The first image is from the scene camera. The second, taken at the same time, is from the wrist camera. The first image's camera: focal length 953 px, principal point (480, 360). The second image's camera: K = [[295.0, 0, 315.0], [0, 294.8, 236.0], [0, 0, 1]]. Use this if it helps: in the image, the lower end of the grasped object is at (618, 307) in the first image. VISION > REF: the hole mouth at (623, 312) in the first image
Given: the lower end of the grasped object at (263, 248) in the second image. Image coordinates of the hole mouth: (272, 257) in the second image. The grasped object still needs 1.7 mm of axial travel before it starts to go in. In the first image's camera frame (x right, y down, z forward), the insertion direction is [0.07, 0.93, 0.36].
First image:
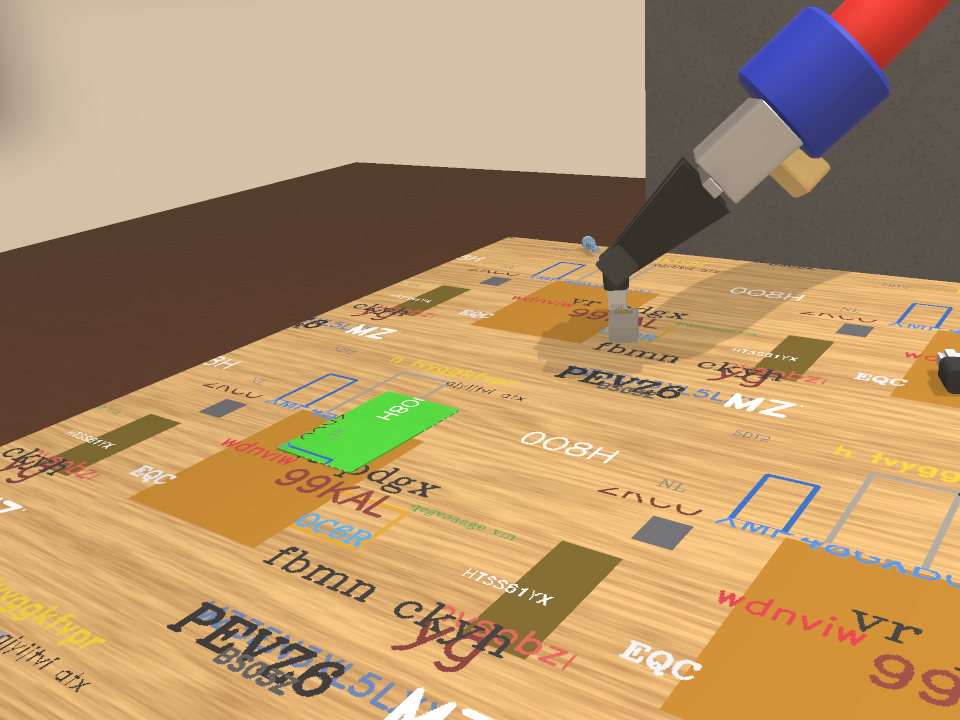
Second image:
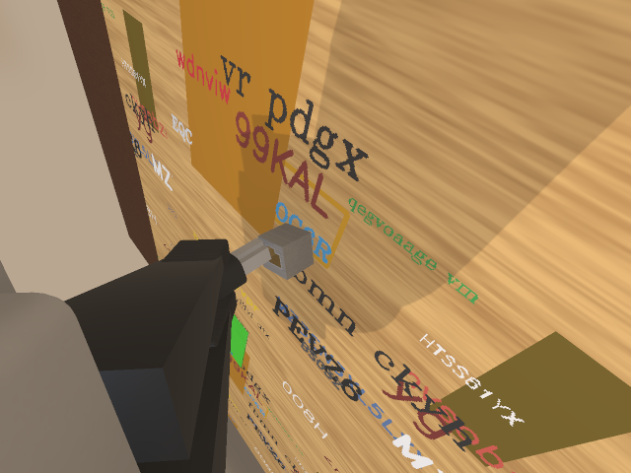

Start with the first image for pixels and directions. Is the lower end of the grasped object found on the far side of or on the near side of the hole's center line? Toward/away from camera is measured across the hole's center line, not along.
Far side
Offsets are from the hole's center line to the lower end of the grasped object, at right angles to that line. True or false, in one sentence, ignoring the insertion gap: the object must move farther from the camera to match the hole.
False, it must not move farther from the camera.
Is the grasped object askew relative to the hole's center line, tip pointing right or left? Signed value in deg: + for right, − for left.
2.9
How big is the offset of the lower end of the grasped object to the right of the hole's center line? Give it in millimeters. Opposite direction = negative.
-3.5
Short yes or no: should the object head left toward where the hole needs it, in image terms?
No
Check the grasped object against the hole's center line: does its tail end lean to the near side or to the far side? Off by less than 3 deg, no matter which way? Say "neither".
Near side
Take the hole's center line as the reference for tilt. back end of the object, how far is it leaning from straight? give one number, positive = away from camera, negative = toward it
-6.7°
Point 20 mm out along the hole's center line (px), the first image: (623, 282)
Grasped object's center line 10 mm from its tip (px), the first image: (617, 293)
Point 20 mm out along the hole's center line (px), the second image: (235, 277)
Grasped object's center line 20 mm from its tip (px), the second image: (225, 271)
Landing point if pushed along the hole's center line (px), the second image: (266, 247)
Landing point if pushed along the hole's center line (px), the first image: (618, 310)
